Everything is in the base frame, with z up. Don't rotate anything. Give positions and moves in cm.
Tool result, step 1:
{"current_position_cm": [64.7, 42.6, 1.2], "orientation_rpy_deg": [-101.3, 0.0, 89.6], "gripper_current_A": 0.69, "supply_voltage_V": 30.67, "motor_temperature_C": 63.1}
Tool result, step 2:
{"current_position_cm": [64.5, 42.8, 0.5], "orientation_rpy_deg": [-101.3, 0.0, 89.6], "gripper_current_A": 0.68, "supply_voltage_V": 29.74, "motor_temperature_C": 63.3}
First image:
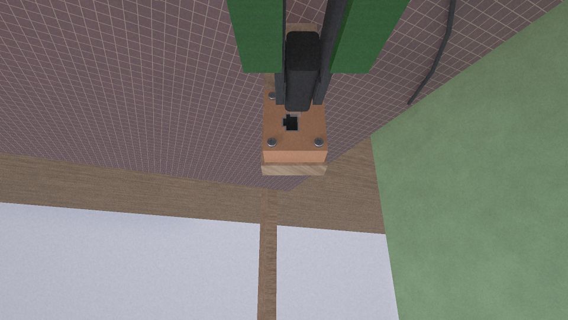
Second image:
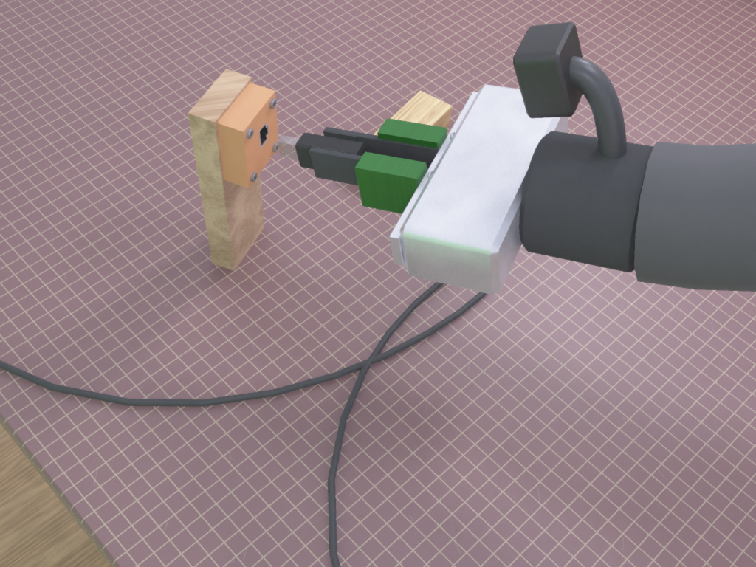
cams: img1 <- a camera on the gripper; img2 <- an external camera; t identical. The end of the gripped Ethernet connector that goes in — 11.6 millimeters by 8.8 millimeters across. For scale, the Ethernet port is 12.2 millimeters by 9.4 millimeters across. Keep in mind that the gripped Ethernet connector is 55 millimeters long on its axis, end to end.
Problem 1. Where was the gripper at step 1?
[64.7, 42.6, 1.2]
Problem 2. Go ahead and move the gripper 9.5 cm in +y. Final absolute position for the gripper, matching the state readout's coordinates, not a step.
[64.5, 52.3, 0.5]
